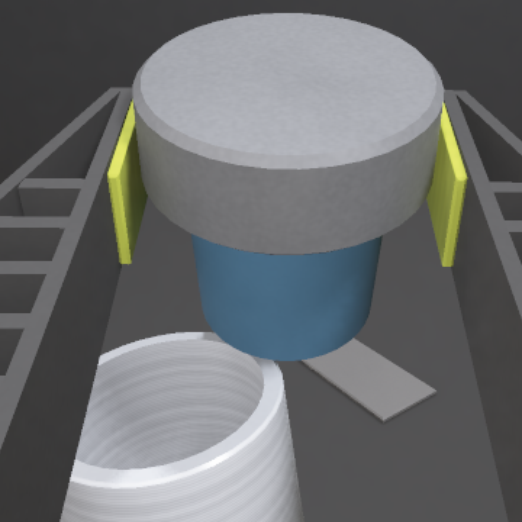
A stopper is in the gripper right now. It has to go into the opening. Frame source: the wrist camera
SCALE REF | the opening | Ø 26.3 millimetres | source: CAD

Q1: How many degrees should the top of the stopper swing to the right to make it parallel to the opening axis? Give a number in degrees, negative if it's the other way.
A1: -5
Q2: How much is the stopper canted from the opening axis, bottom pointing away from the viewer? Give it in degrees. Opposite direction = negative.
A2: +17
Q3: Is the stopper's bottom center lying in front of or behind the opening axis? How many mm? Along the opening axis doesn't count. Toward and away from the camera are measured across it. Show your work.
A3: Bottom at (286, 295), opening at (160, 396)
Gap along the axis ≈ 3.8 mm
Pushed straight in, it lands at (289, 318)
Its miss has a component of 50.7 px away from the viewer
Scale that way ≈ 3.99 px/mm
Offset = 50.7 / 3.99 = 12.7 mm
=> 12.7 mm behind
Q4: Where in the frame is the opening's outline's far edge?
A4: (159, 342)
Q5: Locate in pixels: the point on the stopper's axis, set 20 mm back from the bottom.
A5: (287, 180)
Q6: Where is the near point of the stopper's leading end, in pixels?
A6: (301, 360)
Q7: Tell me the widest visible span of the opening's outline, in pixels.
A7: 216
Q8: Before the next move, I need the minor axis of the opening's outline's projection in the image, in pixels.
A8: 119
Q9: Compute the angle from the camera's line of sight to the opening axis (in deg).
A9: 57
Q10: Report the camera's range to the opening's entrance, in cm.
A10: 10.5 cm
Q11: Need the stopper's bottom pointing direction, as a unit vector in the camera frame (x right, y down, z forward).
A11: [-0.01, 0.83, 0.56]
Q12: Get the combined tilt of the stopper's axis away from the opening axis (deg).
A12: 18
